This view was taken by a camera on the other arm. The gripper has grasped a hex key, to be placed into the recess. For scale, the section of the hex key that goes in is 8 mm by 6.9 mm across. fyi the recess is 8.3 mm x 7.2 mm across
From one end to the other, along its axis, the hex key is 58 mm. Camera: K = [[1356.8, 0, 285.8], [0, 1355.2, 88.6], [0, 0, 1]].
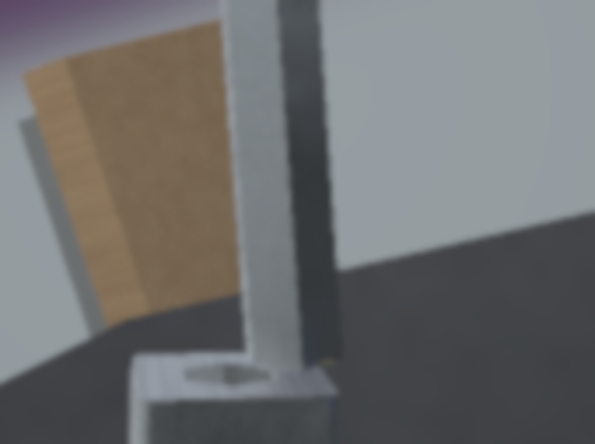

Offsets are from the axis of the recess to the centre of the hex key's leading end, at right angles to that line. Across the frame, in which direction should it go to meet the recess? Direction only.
left

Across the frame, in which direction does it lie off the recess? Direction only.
right

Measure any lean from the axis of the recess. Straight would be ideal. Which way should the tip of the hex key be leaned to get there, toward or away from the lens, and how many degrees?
Toward the lens, 7°

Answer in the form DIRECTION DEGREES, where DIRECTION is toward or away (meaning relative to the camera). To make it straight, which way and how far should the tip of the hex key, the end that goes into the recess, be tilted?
toward 7

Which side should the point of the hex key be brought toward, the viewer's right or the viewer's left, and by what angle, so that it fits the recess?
The viewer's left, 5°

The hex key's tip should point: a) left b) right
a

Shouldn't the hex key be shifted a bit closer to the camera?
No

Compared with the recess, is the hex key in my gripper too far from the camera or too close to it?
It's too close to the camera.
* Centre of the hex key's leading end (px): [294, 358]
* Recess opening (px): [229, 373]
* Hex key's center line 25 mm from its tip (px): [271, 36]
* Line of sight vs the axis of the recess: 78 degrees
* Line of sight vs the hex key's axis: 71 degrees
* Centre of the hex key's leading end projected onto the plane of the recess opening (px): [294, 380]
